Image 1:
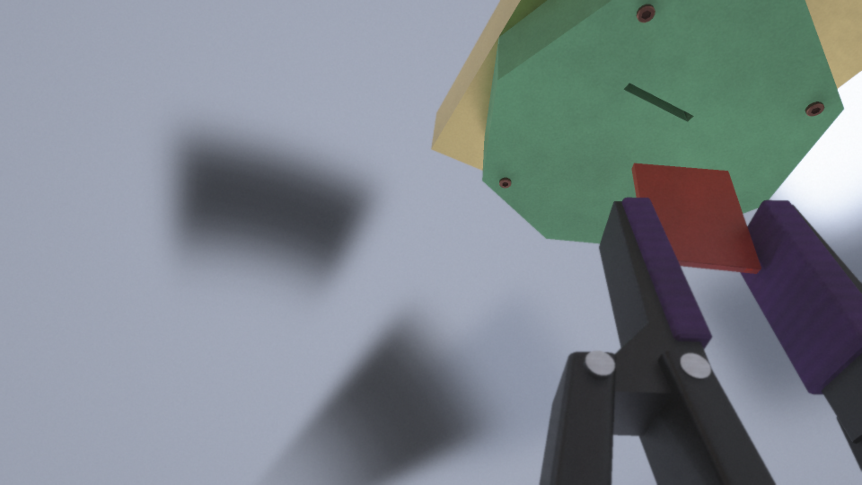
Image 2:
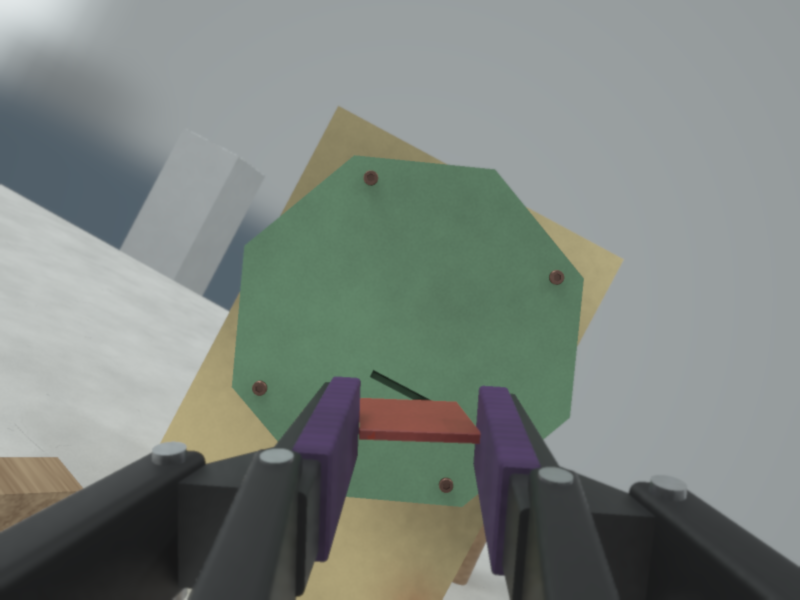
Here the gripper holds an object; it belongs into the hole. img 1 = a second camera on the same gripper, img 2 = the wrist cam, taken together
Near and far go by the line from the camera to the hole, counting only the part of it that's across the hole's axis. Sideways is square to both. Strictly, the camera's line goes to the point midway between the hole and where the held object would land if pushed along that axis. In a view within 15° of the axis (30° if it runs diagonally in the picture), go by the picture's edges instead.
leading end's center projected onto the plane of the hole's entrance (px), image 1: [660, 108]
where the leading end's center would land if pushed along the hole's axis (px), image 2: [405, 385]
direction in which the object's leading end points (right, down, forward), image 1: [0.14, -0.78, 0.61]
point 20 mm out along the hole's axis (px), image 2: [410, 406]
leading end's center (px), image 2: [408, 403]
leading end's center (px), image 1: [679, 169]
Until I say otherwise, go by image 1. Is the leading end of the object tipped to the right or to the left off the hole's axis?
right
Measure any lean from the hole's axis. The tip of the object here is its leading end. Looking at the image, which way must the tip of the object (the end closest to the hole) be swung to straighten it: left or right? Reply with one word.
left
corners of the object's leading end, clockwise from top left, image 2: [360, 397], [456, 401], [455, 409], [359, 406]
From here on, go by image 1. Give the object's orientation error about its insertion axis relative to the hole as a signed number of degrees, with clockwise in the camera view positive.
-24.9°
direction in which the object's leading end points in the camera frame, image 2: [-0.06, -0.02, 1.00]
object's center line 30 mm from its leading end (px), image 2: [419, 434]
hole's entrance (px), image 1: [659, 102]
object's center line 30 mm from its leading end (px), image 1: [701, 259]
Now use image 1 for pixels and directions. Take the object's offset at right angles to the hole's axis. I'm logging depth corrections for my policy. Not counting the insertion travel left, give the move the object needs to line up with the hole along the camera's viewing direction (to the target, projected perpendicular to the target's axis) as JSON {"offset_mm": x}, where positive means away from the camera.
{"offset_mm": -2.2}
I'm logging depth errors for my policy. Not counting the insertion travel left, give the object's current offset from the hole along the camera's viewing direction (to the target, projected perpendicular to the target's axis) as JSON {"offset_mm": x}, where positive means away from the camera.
{"offset_mm": 2.2}
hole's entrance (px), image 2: [408, 392]
